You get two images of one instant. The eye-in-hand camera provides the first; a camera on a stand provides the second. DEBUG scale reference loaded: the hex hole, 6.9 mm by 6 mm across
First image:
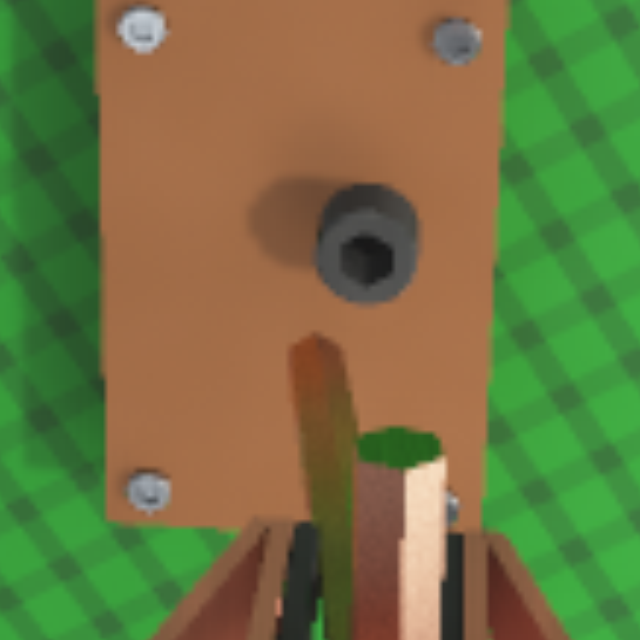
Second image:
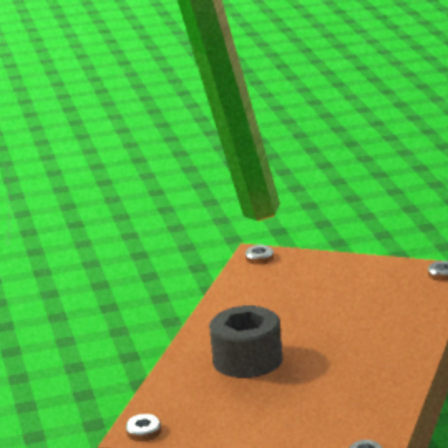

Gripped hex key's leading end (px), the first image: (314, 360)
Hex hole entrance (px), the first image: (366, 260)
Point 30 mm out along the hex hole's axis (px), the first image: (349, 411)
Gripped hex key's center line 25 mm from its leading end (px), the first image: (335, 477)
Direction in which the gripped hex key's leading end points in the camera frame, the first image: [-0.09, -0.15, 0.98]
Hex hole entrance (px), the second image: (244, 321)
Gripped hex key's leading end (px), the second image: (262, 212)
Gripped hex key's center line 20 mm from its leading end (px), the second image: (228, 98)
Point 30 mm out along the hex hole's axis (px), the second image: (230, 151)
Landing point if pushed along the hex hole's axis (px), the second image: (270, 320)
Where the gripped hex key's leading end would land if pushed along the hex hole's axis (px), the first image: (329, 265)

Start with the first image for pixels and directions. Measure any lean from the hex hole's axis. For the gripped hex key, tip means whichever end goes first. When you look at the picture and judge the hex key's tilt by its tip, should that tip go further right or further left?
The tip should go further right.

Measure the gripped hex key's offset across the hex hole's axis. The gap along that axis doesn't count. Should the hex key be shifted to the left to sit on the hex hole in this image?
No

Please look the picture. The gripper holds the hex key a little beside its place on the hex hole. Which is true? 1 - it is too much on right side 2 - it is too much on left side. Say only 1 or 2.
2

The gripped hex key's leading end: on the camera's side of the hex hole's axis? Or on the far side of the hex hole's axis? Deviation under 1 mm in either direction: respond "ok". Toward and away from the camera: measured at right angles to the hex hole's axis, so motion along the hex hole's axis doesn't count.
Far side

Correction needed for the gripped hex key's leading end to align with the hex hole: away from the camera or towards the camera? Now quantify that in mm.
Towards, 1 mm

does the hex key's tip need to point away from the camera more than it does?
no

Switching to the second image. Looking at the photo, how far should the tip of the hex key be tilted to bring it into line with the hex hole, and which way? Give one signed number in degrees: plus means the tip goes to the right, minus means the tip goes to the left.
-11°
